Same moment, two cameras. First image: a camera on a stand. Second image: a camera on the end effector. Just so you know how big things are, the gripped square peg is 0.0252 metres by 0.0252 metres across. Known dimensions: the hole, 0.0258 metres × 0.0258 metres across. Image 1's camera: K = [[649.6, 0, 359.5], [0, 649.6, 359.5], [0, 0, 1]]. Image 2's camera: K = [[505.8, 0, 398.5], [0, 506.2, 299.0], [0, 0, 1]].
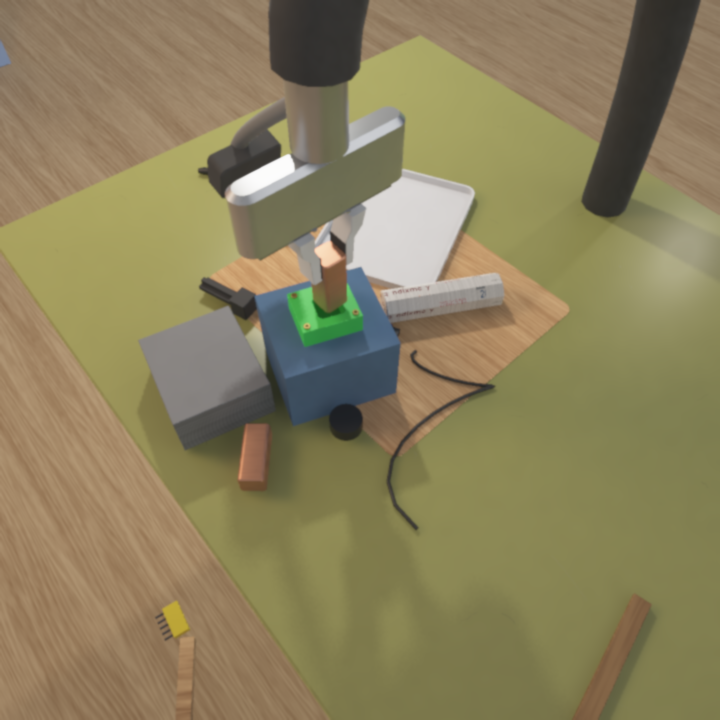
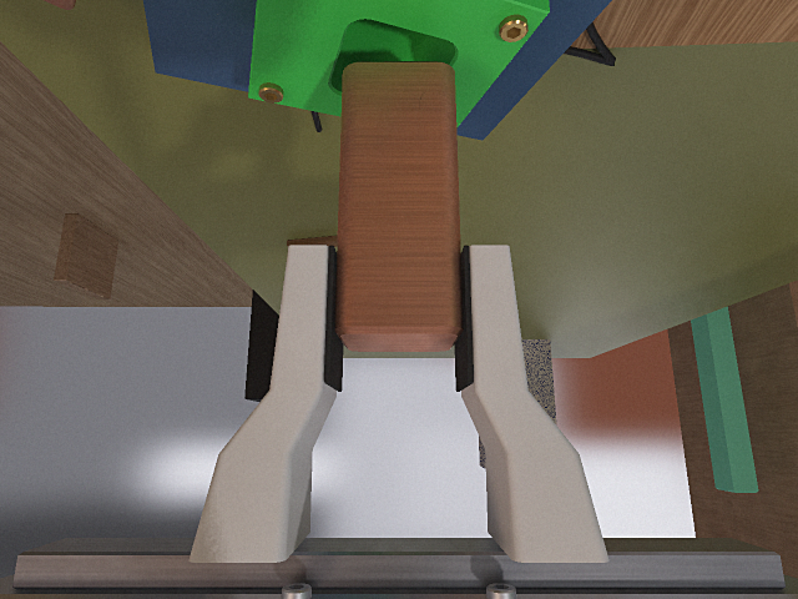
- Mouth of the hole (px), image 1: (328, 305)
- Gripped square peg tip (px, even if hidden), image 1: (330, 300)
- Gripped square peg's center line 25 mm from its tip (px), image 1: (329, 281)
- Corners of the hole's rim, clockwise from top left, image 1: (311, 299), (336, 292), (346, 311), (319, 319)
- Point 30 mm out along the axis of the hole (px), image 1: (327, 284)
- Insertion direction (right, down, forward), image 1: [0.00, 0.58, 0.82]
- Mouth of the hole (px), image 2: (390, 70)
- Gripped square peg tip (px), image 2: (398, 94)
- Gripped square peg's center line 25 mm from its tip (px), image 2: (398, 189)
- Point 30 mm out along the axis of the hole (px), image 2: (390, 182)
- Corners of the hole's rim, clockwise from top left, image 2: (352, 16), (462, 46), (420, 111), (327, 91)
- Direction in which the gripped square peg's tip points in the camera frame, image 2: [0.00, -0.97, 0.25]
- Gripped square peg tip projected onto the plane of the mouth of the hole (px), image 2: (398, 71)
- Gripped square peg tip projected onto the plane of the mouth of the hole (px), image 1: (330, 304)

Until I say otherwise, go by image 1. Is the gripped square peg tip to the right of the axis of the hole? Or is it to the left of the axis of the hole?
Right

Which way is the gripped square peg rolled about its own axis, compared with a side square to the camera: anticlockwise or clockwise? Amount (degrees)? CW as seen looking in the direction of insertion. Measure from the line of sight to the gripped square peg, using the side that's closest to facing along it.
35.9° anticlockwise

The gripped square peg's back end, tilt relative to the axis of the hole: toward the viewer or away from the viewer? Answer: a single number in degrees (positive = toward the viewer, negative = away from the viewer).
0.0

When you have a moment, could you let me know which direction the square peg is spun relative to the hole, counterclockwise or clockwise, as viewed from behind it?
Counterclockwise

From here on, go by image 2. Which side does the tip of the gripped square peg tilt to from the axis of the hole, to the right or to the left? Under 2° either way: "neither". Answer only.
neither
